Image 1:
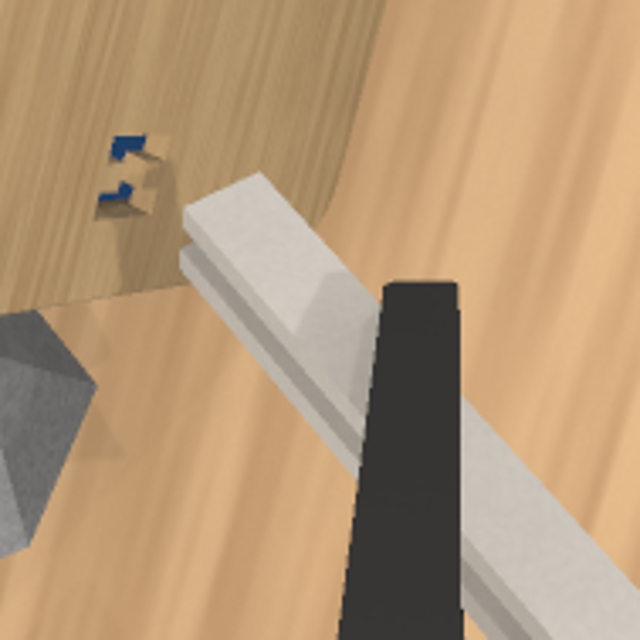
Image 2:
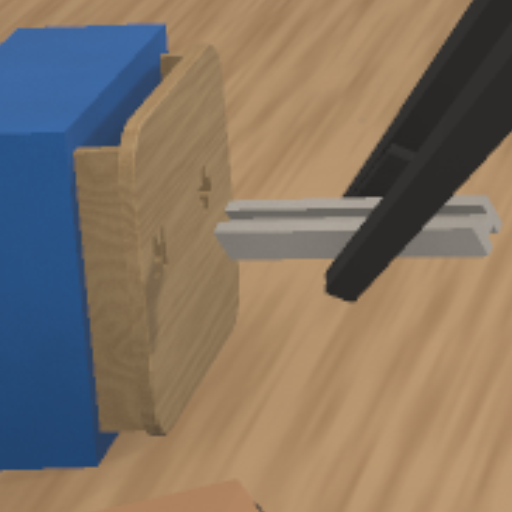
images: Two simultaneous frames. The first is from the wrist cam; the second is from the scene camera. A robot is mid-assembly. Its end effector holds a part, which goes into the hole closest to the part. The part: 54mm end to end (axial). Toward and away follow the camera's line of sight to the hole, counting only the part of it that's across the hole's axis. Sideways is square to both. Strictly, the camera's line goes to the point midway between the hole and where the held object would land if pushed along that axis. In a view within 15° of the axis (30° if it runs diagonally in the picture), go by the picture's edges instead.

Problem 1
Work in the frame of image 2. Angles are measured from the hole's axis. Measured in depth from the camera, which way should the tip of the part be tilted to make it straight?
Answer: Toward the camera
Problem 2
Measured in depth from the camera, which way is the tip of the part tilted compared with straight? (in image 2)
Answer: Away from the camera
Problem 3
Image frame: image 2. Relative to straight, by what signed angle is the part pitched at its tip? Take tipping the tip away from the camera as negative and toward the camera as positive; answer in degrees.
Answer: -20°
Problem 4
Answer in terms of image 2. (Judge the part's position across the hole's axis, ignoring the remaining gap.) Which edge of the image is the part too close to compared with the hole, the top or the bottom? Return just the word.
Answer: top
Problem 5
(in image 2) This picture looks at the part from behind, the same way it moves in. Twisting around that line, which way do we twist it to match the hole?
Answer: Clockwise.
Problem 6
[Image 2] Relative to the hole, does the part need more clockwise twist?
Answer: Yes.
